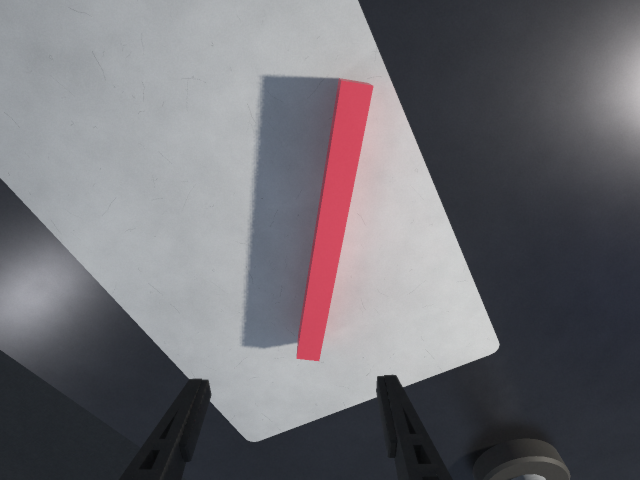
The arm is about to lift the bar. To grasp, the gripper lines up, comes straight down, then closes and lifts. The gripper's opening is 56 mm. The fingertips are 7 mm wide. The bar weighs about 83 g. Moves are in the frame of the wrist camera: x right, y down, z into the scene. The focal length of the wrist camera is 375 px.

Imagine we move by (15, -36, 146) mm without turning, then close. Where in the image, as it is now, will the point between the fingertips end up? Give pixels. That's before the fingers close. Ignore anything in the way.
(327, 258)

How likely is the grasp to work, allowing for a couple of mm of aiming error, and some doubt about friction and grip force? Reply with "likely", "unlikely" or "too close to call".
likely

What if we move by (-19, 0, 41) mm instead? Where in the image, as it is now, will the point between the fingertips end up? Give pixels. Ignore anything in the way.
(256, 349)

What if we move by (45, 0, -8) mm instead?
(433, 394)
